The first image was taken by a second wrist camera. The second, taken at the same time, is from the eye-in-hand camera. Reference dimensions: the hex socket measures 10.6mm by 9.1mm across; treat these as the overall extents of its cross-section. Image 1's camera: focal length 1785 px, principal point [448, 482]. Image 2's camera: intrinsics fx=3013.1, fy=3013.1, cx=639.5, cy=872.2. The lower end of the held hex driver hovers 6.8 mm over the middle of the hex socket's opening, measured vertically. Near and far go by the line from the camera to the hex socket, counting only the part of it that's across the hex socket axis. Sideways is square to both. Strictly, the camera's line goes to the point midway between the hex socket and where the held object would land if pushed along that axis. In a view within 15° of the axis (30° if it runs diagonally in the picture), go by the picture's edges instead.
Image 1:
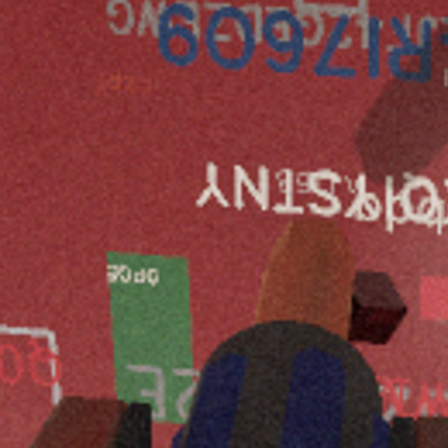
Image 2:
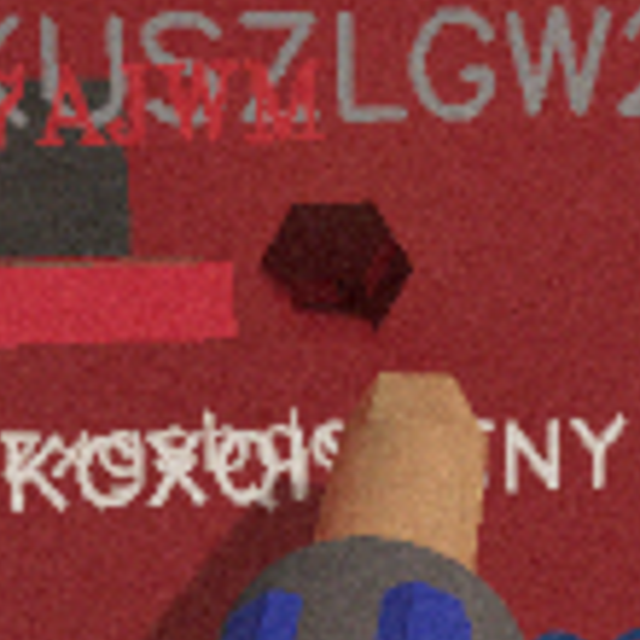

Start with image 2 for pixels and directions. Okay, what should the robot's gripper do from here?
Swing the held hex driver's tail end 8° right and 3° farther from the camera, pivoting on its tip. Roll it 2° counterclockwise, as seen from its tail end. Move the held hex driver 2.5 mm left and 9.6 mm closer to the camera. Then push it straight in.
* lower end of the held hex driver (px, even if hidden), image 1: [313, 252]
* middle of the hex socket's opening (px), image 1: [364, 307]
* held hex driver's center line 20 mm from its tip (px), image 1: [301, 324]
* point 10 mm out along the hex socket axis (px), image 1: [347, 339]
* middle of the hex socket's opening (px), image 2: [334, 270]
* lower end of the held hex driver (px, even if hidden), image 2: [414, 432]
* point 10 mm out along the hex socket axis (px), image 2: [346, 322]
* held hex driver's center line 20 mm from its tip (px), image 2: [394, 550]
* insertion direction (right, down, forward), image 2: [-0.16, -0.50, 0.85]
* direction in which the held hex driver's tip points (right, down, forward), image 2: [-0.01, -0.48, 0.88]
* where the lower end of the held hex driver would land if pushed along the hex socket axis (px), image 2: [404, 395]
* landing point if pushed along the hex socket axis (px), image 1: [326, 232]
